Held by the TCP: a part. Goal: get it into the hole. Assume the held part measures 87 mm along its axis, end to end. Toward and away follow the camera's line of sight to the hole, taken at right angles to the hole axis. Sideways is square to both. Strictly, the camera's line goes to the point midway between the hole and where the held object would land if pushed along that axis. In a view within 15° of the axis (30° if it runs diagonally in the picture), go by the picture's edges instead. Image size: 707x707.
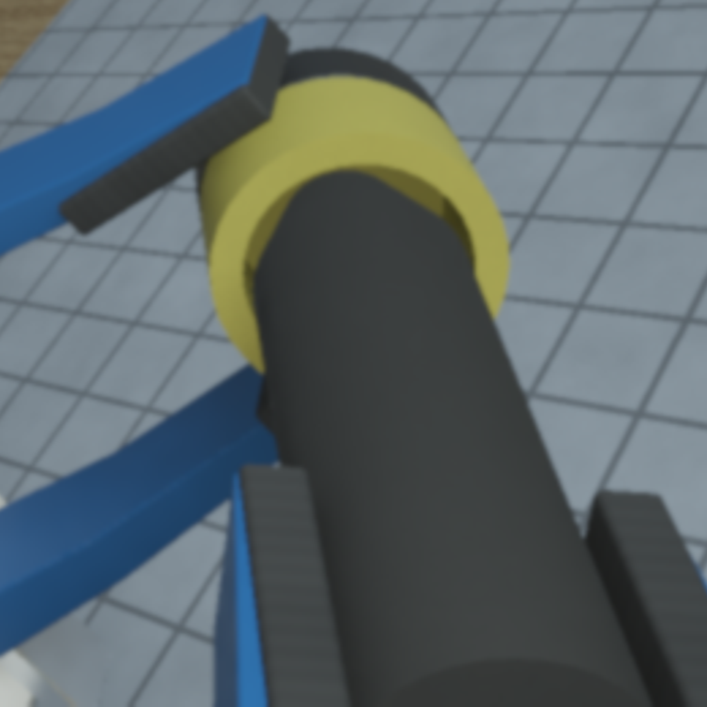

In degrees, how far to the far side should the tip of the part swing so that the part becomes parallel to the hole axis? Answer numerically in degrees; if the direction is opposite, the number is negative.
5
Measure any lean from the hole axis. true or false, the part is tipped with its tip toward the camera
true
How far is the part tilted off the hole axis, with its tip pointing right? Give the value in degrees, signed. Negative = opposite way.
2
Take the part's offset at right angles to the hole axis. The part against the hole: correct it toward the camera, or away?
away
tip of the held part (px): (343, 223)
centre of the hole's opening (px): (358, 271)
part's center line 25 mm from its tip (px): (374, 334)
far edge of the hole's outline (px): (392, 367)
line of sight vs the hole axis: 27 deg
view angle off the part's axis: 31 deg
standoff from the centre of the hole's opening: 1 mm
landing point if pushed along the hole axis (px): (342, 220)
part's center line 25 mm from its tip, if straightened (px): (376, 316)
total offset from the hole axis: 7 mm
